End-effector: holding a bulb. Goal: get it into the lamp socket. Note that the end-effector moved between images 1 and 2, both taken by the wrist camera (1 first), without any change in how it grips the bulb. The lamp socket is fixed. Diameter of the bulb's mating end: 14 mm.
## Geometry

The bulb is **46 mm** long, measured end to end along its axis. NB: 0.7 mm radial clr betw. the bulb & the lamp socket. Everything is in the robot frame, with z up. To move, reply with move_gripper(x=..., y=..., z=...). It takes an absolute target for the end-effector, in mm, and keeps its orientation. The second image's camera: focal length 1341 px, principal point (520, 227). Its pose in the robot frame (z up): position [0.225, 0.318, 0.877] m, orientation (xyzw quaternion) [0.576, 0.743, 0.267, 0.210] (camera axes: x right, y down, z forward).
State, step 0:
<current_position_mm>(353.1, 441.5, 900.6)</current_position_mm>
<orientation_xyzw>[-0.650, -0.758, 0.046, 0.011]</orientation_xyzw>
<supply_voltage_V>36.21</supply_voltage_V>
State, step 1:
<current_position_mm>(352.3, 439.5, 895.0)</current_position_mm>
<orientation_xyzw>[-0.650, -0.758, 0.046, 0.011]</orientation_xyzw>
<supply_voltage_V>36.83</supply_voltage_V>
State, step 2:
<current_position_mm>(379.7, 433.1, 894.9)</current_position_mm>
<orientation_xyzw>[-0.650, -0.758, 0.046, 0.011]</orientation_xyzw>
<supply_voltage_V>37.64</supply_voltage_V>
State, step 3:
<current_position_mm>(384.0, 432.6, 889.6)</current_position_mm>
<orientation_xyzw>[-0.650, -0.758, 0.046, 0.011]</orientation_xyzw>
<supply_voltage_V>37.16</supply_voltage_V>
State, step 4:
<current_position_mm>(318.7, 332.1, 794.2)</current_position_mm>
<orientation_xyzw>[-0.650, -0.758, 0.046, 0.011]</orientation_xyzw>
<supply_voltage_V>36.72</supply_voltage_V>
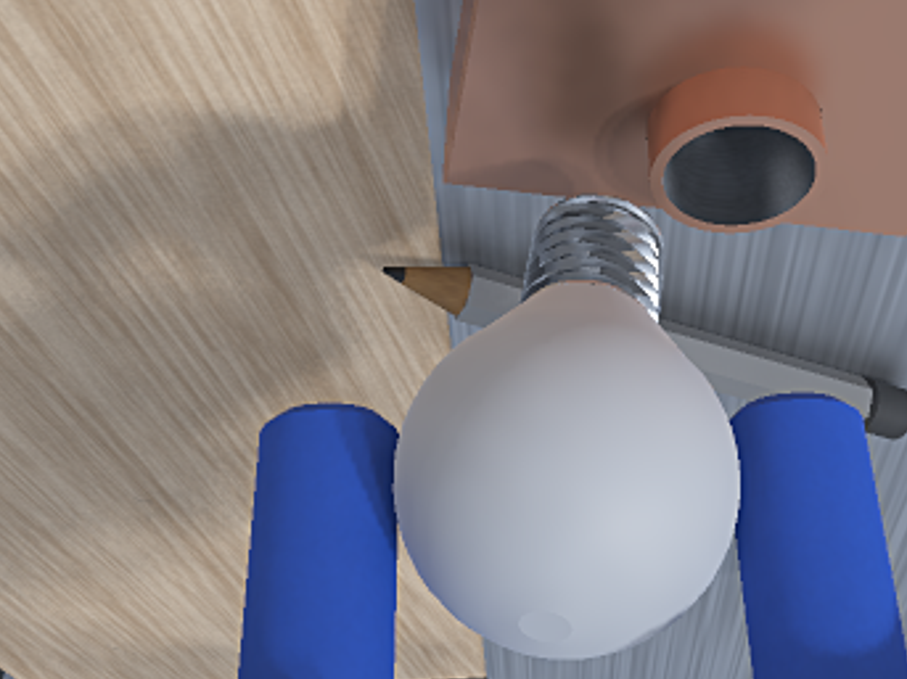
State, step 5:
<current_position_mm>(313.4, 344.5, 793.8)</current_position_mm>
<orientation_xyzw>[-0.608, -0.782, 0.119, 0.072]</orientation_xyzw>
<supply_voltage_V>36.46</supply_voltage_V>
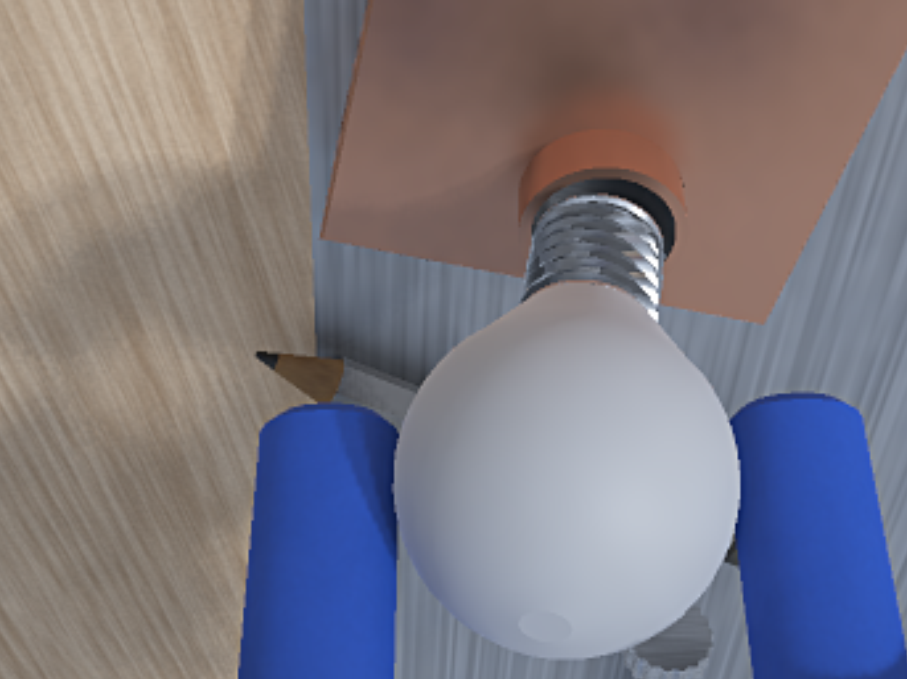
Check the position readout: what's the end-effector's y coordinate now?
344.5 mm
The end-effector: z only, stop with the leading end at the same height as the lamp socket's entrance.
move_gripper(x=313.4, y=344.5, z=791.6)
